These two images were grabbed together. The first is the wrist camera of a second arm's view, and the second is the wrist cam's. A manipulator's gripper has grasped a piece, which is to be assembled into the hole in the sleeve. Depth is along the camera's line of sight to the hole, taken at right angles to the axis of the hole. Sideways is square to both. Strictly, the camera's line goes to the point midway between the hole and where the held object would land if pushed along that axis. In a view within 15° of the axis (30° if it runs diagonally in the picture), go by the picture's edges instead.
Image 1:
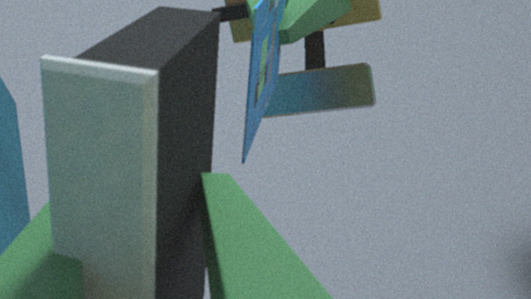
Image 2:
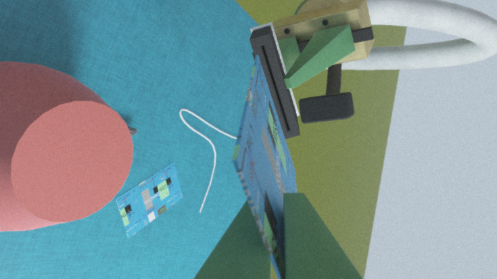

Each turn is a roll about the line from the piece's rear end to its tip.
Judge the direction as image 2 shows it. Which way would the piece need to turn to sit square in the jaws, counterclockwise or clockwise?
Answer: clockwise
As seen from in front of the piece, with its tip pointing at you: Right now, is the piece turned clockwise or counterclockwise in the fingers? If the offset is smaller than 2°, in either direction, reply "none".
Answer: clockwise
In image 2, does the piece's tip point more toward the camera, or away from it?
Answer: away
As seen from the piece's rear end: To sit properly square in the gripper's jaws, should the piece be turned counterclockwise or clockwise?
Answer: clockwise
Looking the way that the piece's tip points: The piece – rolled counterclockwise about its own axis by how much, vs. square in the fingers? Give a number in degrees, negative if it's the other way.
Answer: 16
